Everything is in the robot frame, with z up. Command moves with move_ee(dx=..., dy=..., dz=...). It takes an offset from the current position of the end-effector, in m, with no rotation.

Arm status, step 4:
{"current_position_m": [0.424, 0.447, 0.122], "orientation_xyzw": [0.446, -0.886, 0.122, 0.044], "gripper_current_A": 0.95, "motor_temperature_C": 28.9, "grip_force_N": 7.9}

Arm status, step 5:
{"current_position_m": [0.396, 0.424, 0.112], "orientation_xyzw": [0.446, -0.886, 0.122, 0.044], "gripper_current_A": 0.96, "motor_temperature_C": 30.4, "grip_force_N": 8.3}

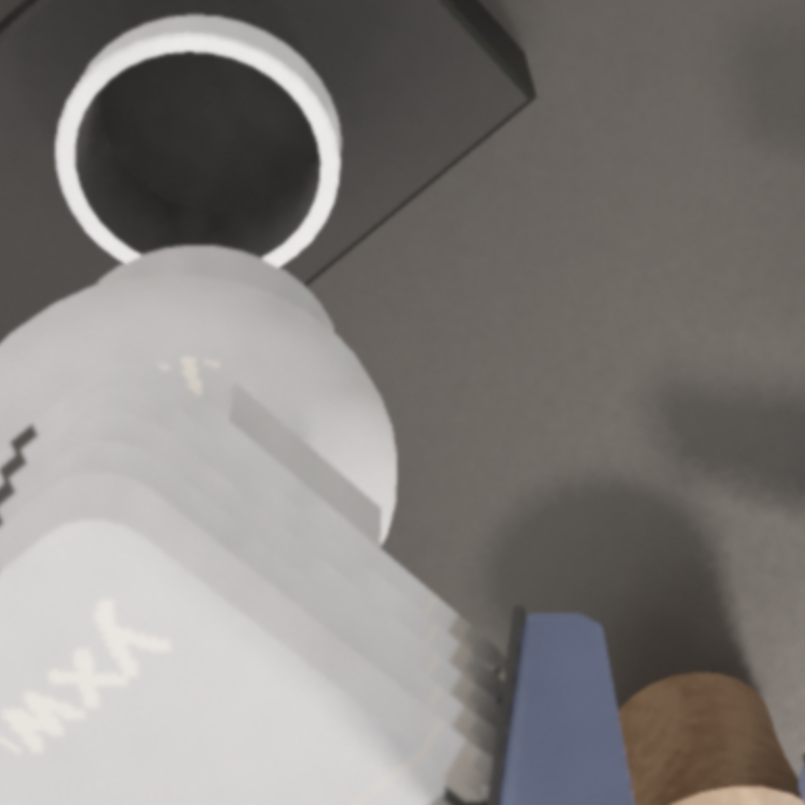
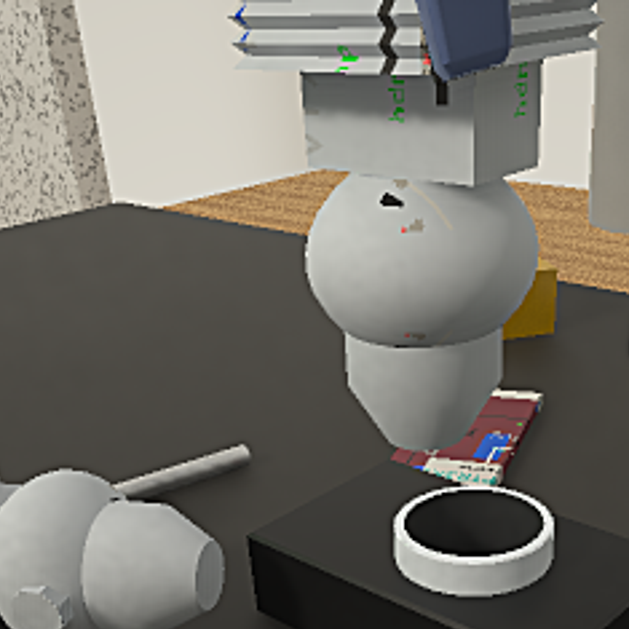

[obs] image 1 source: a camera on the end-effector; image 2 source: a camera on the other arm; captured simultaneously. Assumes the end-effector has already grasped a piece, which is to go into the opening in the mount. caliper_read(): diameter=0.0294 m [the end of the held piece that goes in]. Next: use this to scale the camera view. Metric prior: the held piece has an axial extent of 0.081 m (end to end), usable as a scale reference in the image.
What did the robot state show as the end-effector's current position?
[0.396, 0.424, 0.112]
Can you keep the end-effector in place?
move_ee(dx=0.000, dy=0.000, dz=0.000)
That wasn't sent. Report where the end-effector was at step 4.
[0.424, 0.447, 0.122]
